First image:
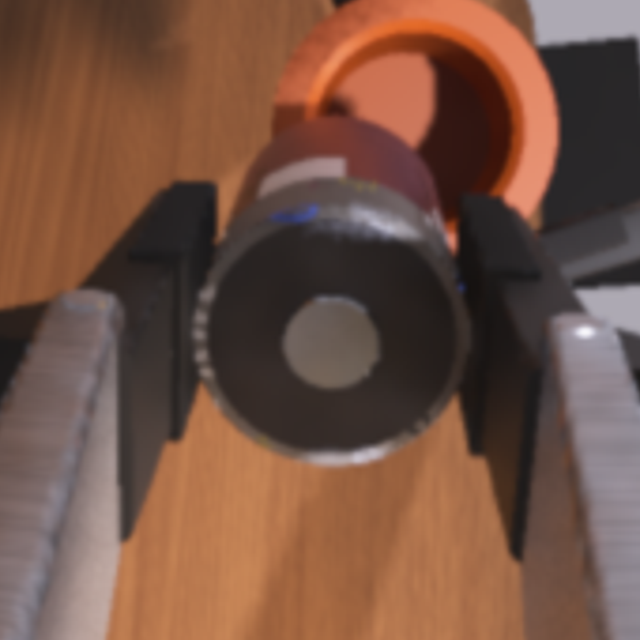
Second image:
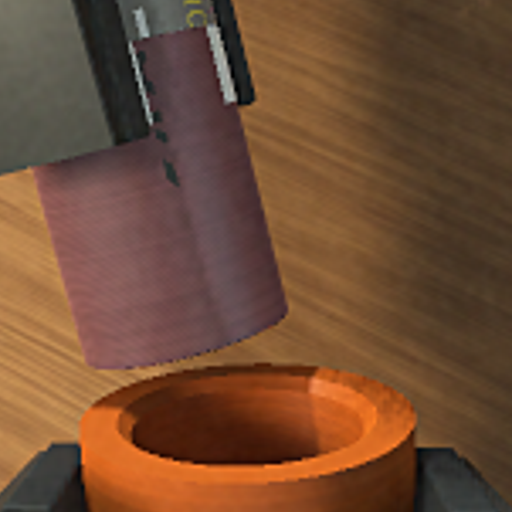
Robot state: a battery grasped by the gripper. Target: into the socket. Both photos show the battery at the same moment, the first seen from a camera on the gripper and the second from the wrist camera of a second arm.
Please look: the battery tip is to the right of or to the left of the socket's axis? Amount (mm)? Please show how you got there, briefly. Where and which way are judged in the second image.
Tip at [187, 336], socket at [247, 415]
Gap along the axis ≈ 7.3 mm
Pushed straight in, it lands at [189, 380]
Its miss has a component of 56.0 px to the left
Scale that way ≈ 6.58 px/mm
Offset = 56.0 / 6.58 = 8.5 mm
Final answer: 8.5 mm left
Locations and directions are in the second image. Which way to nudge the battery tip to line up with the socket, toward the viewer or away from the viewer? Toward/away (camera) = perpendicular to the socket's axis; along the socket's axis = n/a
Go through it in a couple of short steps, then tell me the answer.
Tip at [187, 336], socket at [247, 415]
Gap along the axis ≈ 7.3 mm
Pushed straight in, it lands at [189, 380]
Its miss has a component of 37.8 px away from the viewer
Scale that way ≈ 2.2 px/mm
Offset = 37.8 / 2.2 = 17.2 mm
Final answer: Toward
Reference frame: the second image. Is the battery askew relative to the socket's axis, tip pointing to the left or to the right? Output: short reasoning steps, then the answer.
Tip at [187, 336]
30 mm back along its center line: [138, 150]
If it were straight, that would be at [177, 145]
The difference has a component of 40.3 px to the left
At about 6.57 px/mm, that's 40.3 / 6.57 = 6.1 mm
Its rear end leans asin(6.1 / 30) = 12° that way, so its tip points to the right
Final answer: Right
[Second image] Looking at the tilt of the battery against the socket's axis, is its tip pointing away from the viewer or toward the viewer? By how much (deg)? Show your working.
If it were straight, the battery would be seen about 74° from end-on
It's seen about 78° from end-on
Its rear end leans 78 - 74 = 4° away from the viewer, so its tip points toward the viewer
Final answer: 4 degrees toward
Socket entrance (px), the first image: [414, 129]
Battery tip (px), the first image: [337, 214]
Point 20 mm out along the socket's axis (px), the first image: [420, 124]
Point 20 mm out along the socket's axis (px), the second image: [242, 281]
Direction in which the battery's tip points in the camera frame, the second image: [0.24, 0.95, 0.22]
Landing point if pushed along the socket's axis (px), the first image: [338, 213]
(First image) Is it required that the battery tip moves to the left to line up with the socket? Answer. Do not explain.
No
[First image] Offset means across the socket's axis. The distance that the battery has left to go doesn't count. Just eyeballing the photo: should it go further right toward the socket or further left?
It should go further right.
